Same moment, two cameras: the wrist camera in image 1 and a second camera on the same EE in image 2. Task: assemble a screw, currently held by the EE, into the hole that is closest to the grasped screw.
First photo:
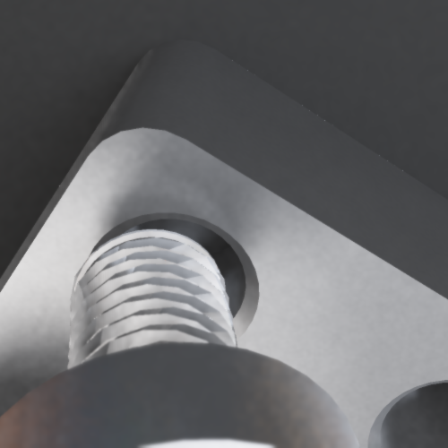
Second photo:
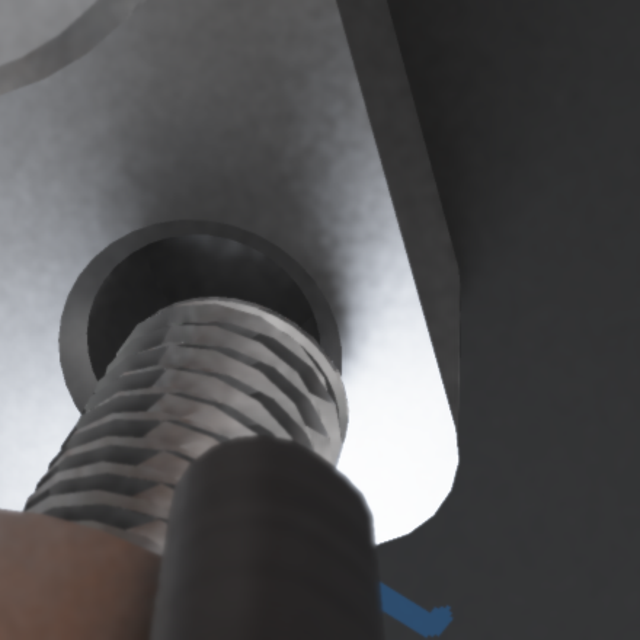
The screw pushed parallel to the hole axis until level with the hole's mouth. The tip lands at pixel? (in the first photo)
[156, 268]
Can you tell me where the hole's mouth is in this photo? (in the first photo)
[171, 290]
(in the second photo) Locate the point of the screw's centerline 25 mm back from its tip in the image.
[133, 604]
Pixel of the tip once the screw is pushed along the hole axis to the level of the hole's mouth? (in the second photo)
[244, 366]
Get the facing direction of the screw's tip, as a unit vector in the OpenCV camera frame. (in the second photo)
[0.26, -0.46, 0.85]
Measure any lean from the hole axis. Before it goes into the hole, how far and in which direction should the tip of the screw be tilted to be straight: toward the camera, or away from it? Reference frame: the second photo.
11° away from the camera
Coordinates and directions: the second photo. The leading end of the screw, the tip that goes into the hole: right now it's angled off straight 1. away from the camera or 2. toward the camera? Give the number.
2
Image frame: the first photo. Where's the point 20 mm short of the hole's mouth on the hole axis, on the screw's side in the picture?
[148, 379]
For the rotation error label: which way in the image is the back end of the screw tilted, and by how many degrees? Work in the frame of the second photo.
Left, 4°
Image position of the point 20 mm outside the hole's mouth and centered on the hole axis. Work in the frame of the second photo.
[152, 468]
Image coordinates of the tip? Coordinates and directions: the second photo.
[234, 396]
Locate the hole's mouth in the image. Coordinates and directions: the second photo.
[198, 355]
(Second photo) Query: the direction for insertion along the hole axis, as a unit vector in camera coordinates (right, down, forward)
[0.14, -0.32, 0.94]
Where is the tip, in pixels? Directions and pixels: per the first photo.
[149, 291]
